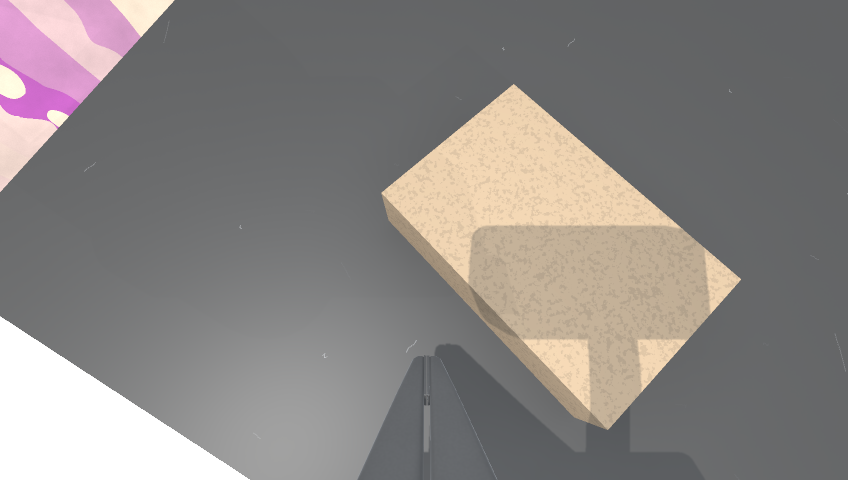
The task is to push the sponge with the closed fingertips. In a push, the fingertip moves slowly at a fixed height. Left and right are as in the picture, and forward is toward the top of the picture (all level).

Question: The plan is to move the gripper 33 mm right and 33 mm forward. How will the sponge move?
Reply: It slides along with almost no turn.

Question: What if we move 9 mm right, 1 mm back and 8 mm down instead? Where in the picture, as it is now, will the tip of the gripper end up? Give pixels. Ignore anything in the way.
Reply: (452, 364)
